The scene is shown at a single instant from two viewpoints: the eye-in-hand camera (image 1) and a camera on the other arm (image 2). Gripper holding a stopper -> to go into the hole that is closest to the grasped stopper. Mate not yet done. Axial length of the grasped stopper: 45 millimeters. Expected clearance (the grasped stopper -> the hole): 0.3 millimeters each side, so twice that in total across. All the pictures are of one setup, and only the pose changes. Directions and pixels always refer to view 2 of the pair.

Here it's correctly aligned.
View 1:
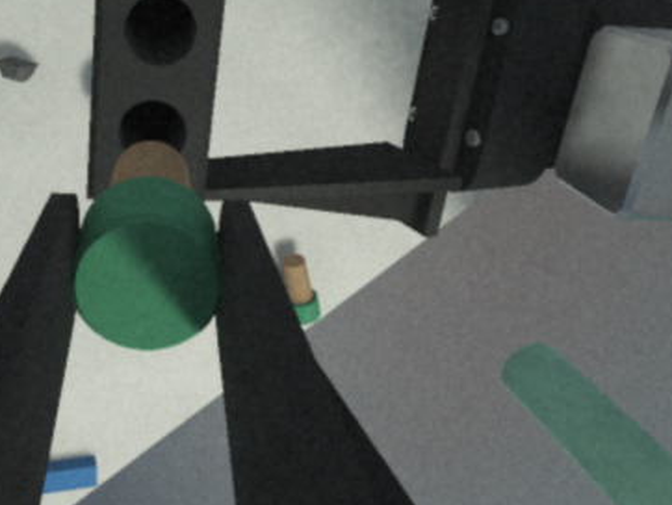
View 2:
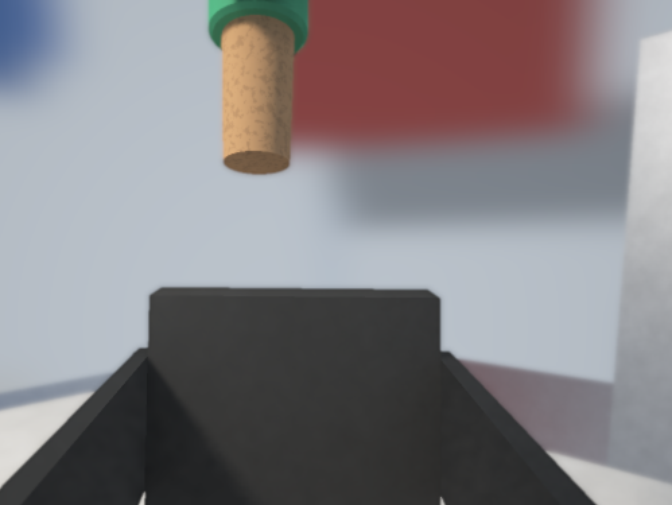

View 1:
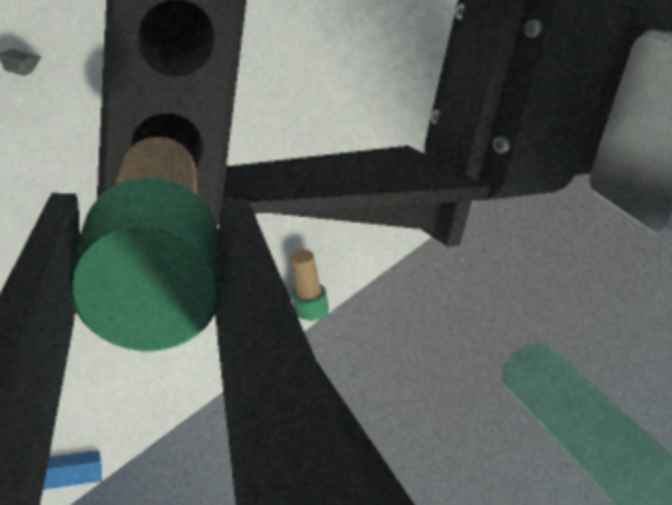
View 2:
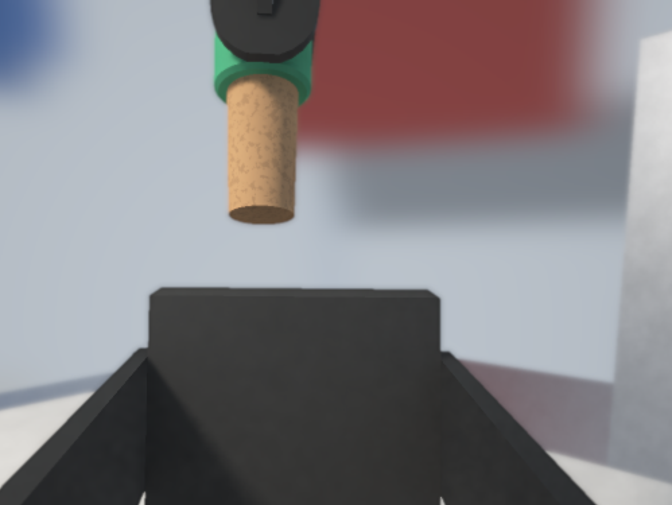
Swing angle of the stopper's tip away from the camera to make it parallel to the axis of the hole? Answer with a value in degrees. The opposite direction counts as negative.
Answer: +2
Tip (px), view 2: [261, 215]
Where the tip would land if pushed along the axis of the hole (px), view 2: [260, 294]
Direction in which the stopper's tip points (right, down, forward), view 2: [-0.01, 1.00, -0.08]
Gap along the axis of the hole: 18 mm

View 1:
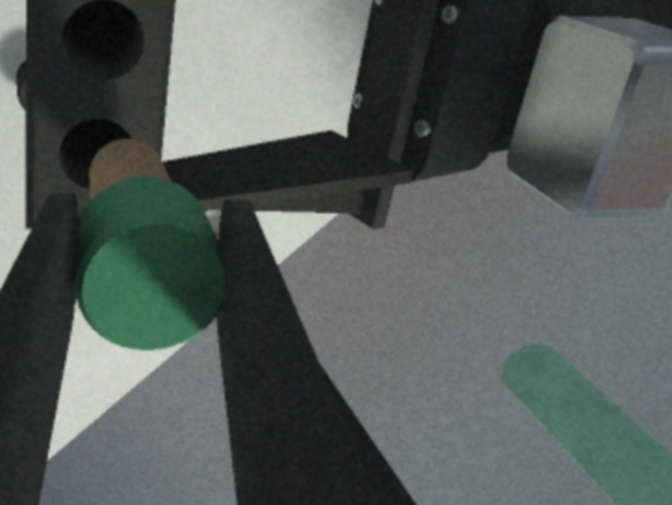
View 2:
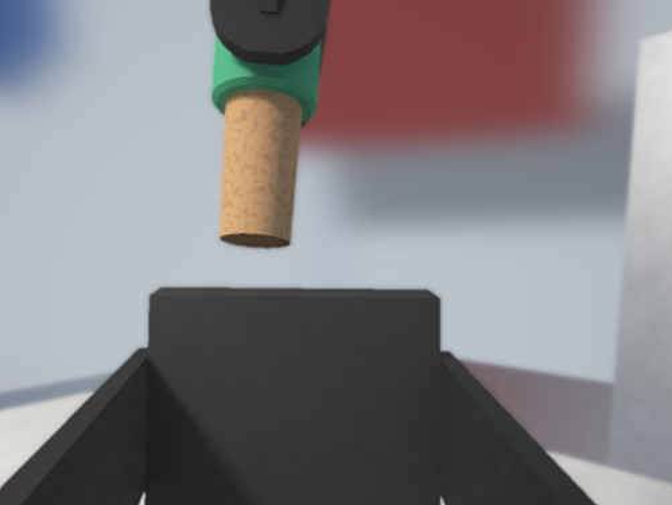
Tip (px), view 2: [255, 241]
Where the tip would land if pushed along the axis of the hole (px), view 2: [254, 291]
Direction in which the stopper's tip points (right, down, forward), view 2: [-0.06, 1.00, -0.04]
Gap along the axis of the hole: 11 mm
